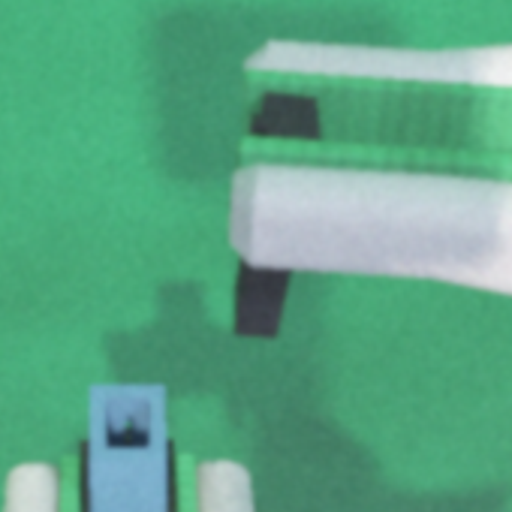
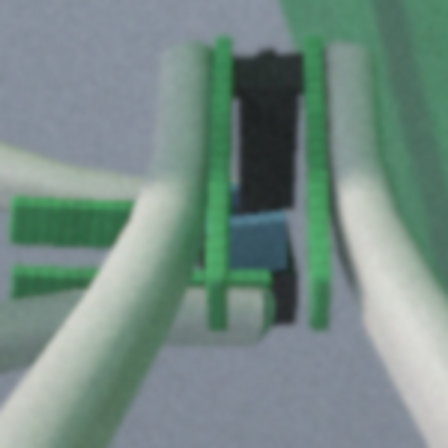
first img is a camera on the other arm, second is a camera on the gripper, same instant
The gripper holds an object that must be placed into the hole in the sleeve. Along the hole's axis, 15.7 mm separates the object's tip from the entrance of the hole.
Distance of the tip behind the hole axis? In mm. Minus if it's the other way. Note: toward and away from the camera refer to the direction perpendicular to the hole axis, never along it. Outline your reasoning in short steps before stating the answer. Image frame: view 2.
View 2: tip at (266, 199), hole at (245, 202)
View 1: tip at (254, 315), hole at (127, 422)
Let g be the gap along the axis, d the offset away from view 2's camera, and s the offset to the right in view 2
s ≈ 2.8 mm
In view 2 it looks 0.4 mm out along the axis: 0.65 g + 0.76 d - 0.01 s = 0.4
In view 1 it looks 13.2 mm across the axis (right is positive): -0.99 d + 0.12 s = 13.2
Solving: g = 15.9 mm, d = -13.0 mm
Answer: -13.0
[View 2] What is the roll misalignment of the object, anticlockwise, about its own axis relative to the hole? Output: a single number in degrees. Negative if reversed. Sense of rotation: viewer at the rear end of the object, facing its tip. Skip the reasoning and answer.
-3
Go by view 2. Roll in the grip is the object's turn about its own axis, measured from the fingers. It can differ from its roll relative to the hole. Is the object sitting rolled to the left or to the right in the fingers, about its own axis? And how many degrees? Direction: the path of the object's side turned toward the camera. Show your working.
Across its tip, its midline runs from (238, 200) to (293, 197)
Square in the fingers, that would run from (238, 199) to (293, 199)
So it's rolled about 5° to the right
Answer: 5° right
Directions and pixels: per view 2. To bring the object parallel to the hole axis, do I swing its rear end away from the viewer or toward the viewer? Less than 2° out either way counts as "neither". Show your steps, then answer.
Tip at (266, 199)
20 mm back along its center line: (268, 101)
If it were straight, that would be at (265, 90)
The difference has a component of 10.4 px toward the viewer
At about 5.9 px/mm, that's 10.4 / 5.9 = 1.8 mm
Its rear end leans asin(1.8 / 20) = 5° that way, so its tip points away from the viewer
Answer: Away
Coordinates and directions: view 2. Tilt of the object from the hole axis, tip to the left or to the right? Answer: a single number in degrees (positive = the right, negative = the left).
-1
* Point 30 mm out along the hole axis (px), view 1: (125, 223)
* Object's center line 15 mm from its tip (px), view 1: (276, 207)
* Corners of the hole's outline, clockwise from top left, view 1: (104, 396), (149, 396), (151, 448), (104, 448)
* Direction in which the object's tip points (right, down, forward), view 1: [-0.09, 0.84, 0.53]
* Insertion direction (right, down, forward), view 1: [0.00, 0.84, 0.54]
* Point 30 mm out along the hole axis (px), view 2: (242, 51)
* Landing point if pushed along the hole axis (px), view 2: (266, 273)
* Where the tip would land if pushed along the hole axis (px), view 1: (247, 411)
